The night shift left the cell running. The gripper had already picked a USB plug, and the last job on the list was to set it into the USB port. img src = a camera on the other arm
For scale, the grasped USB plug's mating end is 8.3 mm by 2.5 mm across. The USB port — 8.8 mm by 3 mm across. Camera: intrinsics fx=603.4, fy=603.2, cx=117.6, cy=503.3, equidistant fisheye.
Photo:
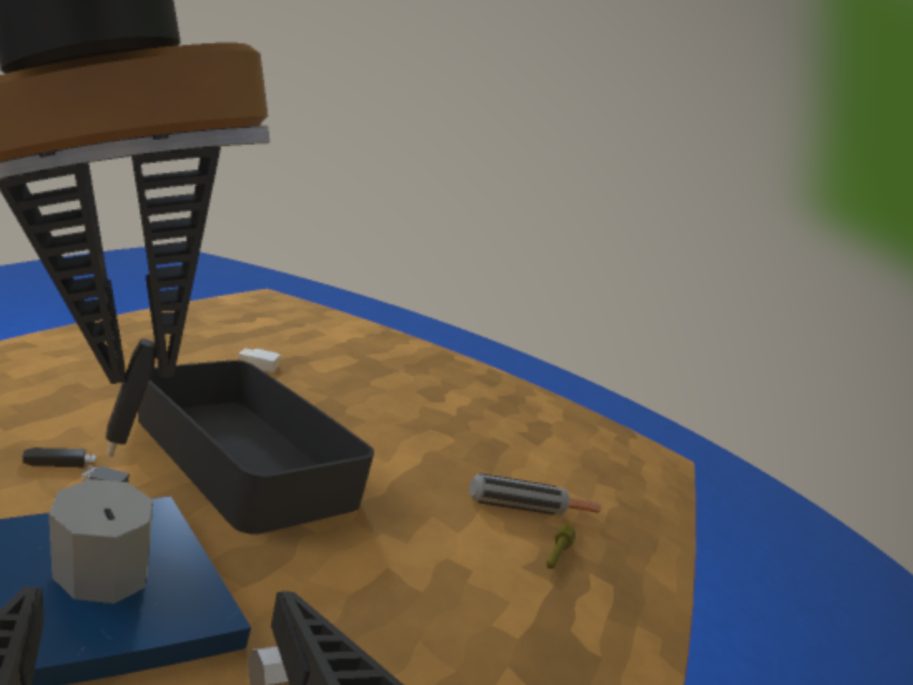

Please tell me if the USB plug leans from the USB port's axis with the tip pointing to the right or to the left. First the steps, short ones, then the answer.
Tip at (110, 452)
30 mm back along its center line: (134, 382)
If it were straight, that would be at (111, 380)
The difference has a component of 23.4 px to the right
At about 2.74 px/mm, that's 23.4 / 2.74 = 8.5 mm
Its upper end leans asin(8.5 / 30) = 16° that way, so its tip points to the left
=> left
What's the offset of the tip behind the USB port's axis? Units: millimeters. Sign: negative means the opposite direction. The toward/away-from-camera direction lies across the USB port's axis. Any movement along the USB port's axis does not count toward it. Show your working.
Tip at (110, 452), USB port at (109, 514)
Gap along the axis ≈ 29.5 mm
Pushed straight in, it lands at (108, 515)
Its miss has a component of 1.0 px toward the viewer
Scale that way ≈ 1.38 px/mm
Offset = 1.0 / 1.38 = 0.7 mm
=> -0.7
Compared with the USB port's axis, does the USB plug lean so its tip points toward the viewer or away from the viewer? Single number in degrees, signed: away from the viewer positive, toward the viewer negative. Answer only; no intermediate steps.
-3
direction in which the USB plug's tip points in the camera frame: [-0.31, 0.82, 0.49]
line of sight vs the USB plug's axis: 65°
